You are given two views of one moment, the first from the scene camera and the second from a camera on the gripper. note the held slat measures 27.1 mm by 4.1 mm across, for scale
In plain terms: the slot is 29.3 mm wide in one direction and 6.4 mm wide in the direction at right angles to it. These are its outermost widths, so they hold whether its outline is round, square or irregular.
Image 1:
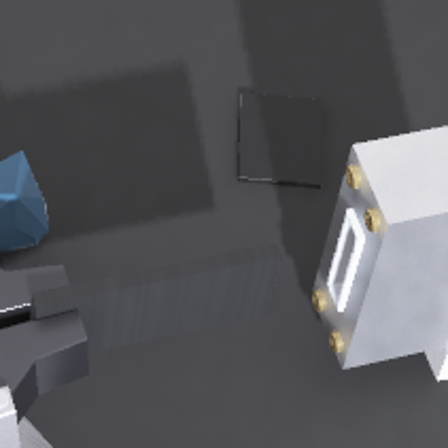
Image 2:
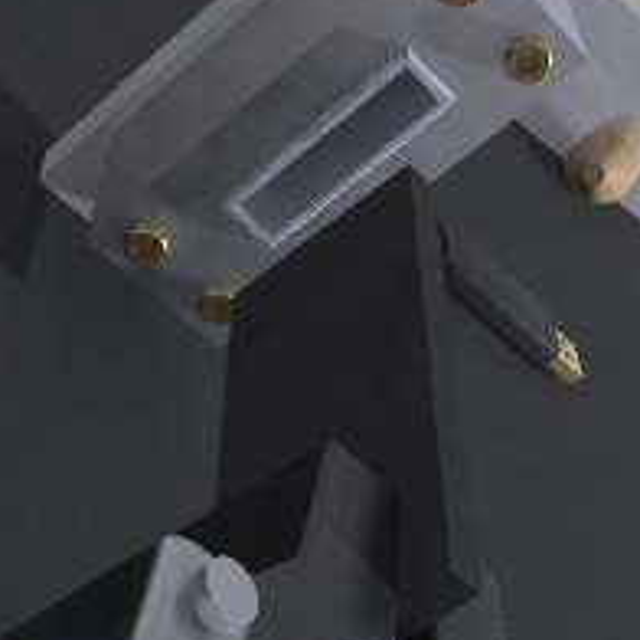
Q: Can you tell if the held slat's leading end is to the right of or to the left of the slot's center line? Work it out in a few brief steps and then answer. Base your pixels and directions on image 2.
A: Tip at (330, 241), slot at (336, 156)
Gap along the axis ≈ 18.4 mm
Pushed straight in, it lands at (329, 162)
Its miss has a component of 6.5 px to the left
Scale that way ≈ 7.94 px/mm
Offset = 6.5 / 7.94 = 0.8 mm
Answer: left
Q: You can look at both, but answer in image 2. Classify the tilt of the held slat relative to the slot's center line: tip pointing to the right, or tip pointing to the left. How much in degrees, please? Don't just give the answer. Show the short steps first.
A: Tip at (330, 241)
30 mm back along its center line: (332, 407)
If it were straight, that would be at (332, 407)
The difference has a component of 0.0 px to the left
At about 10.18 px/mm, that's 0.0 / 10.18 = 0.0 mm
Its tail end leans asin(0.0 / 30) = 0° that way
Answer: 0°
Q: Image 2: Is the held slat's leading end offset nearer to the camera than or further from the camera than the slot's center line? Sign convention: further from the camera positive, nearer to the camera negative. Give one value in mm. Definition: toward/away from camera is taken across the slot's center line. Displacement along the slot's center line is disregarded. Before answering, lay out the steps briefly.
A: Image 2: tip at (330, 241), slot at (336, 156)
Image 1: tip at (271, 279), slot at (341, 261)
Let g be the gap along the axis, d the offset away from image 2's camera, and s the offset to the right in image 2
s ≈ -0.8 mm
In image 2 it looks 9.7 mm out along the axis: 0.49 g + 0.87 d = 9.7
In image 1 it looks 17.7 mm out along the axis: 0.95 g + 0.06 d - 0.32 s = 17.7
Solving: g = 18.3 mm, d = 0.8 mm
Answer: +0.8
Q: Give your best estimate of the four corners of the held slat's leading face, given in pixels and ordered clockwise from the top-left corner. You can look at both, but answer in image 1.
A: (277, 242), (282, 256), (266, 314), (261, 301)
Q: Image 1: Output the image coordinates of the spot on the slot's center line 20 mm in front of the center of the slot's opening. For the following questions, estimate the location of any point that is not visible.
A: (266, 277)
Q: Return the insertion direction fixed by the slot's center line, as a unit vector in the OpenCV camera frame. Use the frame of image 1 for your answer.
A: [0.96, -0.21, 0.19]
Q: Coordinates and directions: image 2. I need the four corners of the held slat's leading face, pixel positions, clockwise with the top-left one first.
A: (233, 294), (409, 162), (432, 186), (257, 315)
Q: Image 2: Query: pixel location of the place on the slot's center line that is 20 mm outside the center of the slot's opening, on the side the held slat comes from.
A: (337, 242)
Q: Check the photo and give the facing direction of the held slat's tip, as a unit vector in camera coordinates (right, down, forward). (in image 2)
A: [-0.07, -0.59, 0.81]
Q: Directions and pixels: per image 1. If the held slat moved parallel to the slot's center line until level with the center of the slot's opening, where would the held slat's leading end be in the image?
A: (341, 264)
